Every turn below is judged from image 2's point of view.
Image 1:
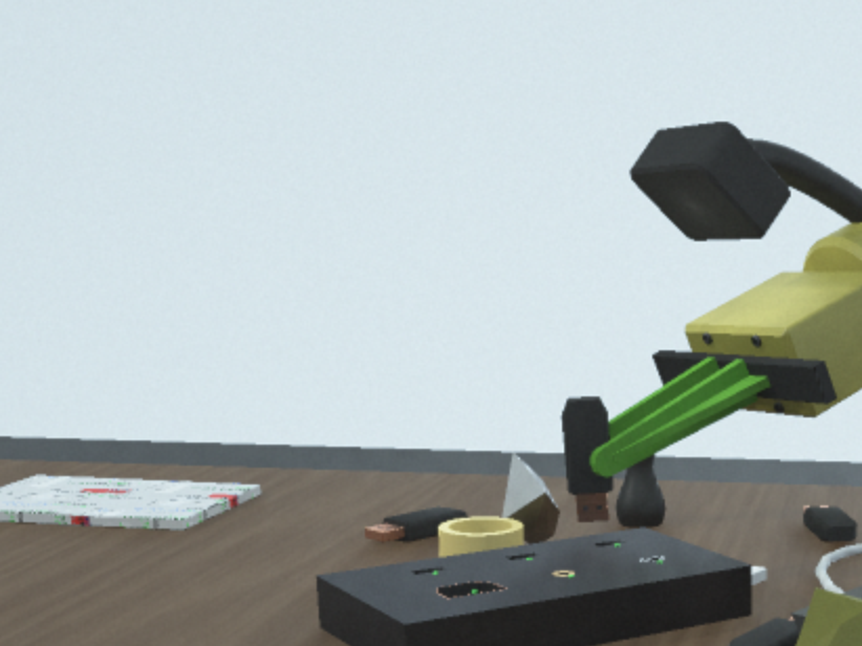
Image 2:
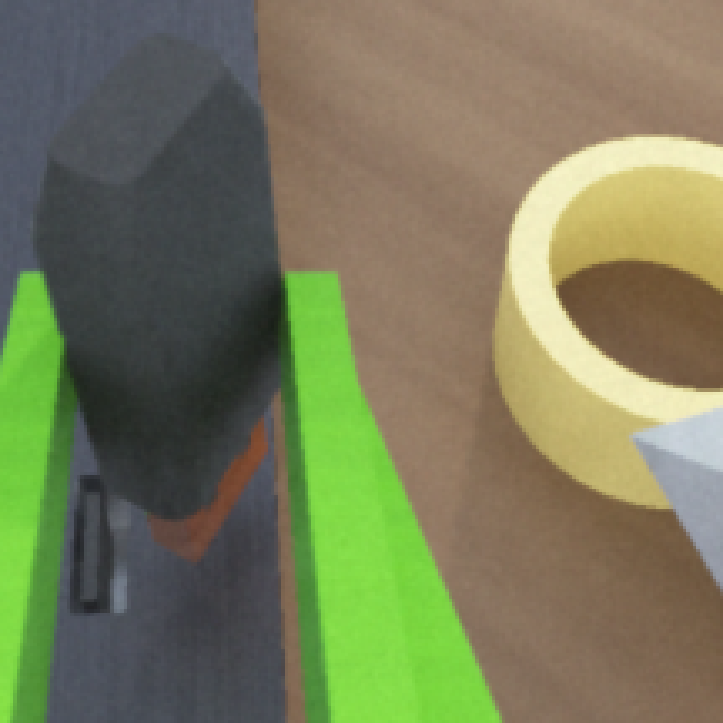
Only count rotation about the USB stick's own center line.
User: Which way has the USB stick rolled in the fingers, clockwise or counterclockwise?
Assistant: Clockwise

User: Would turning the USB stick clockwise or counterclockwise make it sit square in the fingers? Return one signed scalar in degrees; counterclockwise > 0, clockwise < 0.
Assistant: 32
